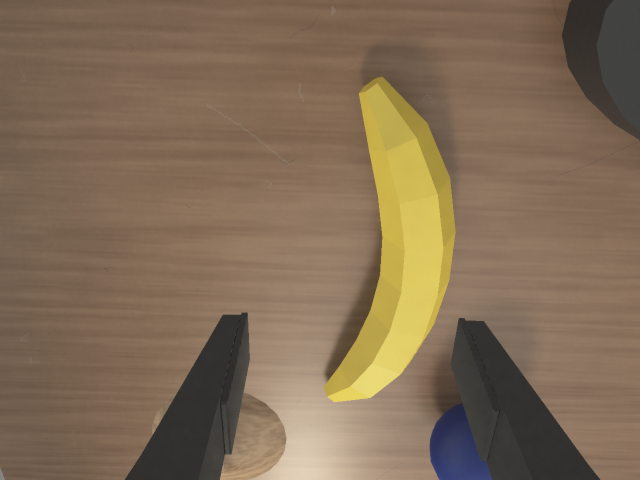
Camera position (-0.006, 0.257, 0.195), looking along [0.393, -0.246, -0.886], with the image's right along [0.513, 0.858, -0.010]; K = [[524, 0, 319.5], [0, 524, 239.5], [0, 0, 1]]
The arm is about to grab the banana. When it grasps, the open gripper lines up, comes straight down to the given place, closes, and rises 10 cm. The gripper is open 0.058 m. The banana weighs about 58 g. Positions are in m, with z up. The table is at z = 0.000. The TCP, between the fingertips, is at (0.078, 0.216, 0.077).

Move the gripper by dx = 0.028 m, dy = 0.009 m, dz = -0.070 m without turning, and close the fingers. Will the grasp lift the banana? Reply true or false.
true

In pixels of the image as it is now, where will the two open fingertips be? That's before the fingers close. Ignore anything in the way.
(326, 269) and (465, 273)
